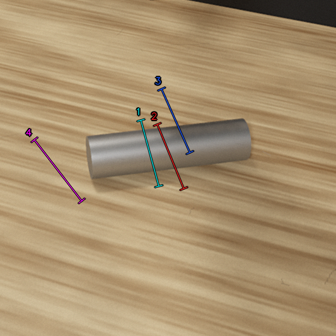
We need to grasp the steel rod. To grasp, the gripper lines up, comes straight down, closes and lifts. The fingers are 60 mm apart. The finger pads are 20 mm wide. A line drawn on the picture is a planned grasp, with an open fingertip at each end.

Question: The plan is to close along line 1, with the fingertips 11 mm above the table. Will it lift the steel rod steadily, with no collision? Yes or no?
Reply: Yes
